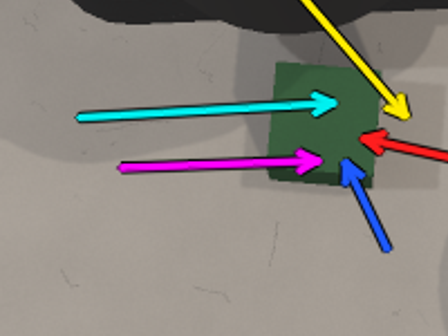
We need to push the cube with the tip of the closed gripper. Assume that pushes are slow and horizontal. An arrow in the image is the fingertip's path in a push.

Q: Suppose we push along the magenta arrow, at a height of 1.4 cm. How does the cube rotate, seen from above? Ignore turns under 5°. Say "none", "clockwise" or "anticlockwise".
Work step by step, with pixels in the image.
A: The push goes from [122, 167] to [317, 160].
In the image, it goes mostly right.
The center of mass is at [325, 126].
The push's line passes below the center of mass.
Pushing right, below the center of mass, turns it counterclockwise.
Answer: anticlockwise
